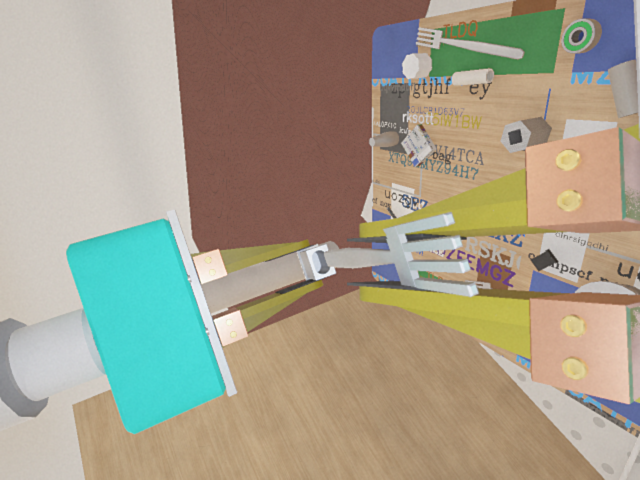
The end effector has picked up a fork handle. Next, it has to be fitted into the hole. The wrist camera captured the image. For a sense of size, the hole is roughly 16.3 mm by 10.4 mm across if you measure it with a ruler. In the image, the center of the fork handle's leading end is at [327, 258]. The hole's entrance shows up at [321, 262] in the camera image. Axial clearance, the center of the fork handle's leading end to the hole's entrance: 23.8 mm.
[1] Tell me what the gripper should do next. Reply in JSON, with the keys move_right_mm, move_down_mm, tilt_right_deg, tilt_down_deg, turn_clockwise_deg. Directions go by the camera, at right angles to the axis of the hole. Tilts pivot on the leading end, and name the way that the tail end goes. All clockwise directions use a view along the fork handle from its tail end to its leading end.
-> {"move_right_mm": 0.7, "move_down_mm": 2.0, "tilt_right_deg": 0, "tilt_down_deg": 0, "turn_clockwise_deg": 0}

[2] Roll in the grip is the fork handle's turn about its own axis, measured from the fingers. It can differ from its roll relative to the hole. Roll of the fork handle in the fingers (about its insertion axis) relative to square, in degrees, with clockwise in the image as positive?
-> -19°
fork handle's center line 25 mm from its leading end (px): [336, 258]
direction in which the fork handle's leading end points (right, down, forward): [-0.18, 0.05, 0.98]
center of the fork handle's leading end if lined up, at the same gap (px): [328, 262]
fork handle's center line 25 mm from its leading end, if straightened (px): [336, 258]
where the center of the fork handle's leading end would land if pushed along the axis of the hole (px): [320, 259]
